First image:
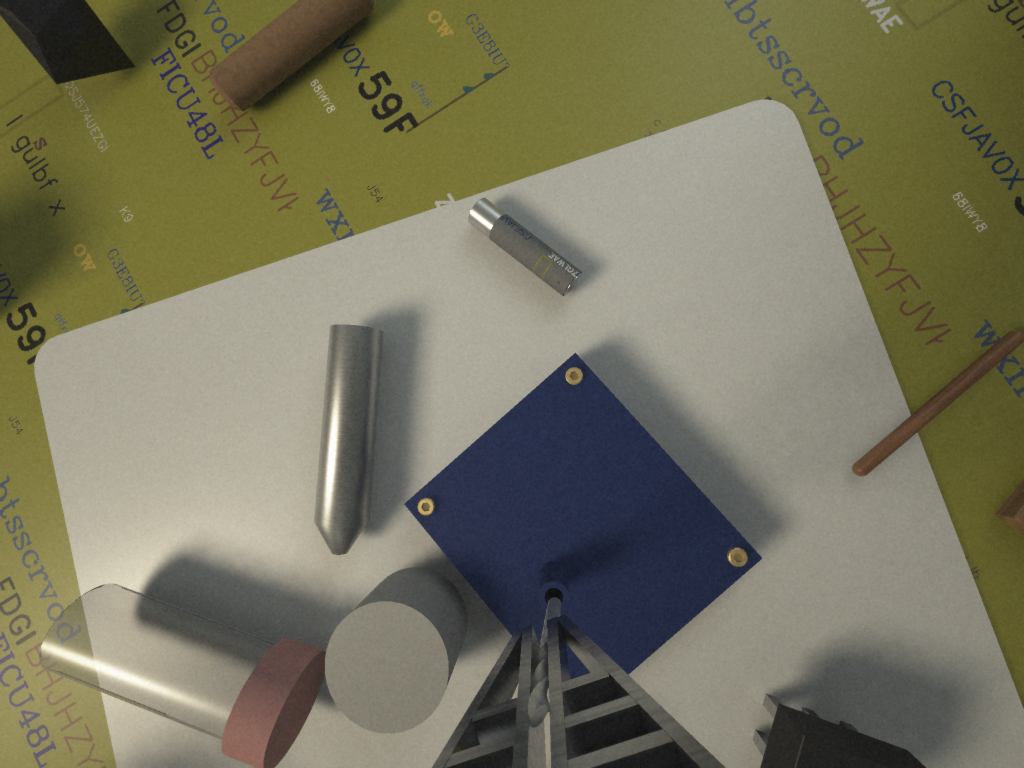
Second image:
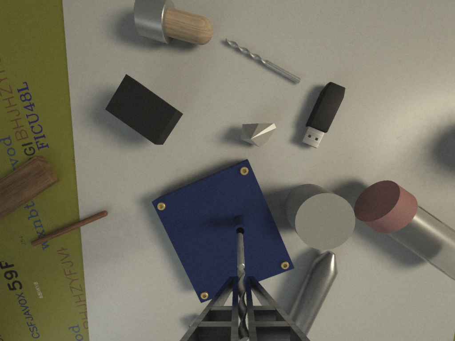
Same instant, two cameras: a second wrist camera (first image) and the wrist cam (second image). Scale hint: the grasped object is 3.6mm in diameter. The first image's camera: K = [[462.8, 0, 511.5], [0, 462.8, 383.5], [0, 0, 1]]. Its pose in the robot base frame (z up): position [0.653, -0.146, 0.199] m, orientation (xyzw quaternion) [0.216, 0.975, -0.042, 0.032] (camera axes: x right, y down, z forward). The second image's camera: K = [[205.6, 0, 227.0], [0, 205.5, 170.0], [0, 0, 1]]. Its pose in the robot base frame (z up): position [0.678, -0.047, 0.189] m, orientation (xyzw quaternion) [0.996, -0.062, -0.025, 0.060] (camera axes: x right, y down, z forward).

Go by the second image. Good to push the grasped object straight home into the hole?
Not yet. Swing the grasped object's back end 8° towards the camera, pivoting on its leading end. Then slide it straight in.
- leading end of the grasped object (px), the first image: (554, 604)
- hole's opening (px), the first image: (553, 597)
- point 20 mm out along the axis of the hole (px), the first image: (554, 630)
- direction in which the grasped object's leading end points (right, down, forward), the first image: [0.13, 0.20, 0.97]
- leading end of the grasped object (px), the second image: (239, 235)
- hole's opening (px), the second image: (240, 231)
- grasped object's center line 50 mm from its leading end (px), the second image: (242, 312)
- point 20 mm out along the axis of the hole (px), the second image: (240, 247)
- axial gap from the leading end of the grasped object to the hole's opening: 5.1 mm
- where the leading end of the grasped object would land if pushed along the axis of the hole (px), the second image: (239, 231)
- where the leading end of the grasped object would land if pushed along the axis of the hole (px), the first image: (554, 596)
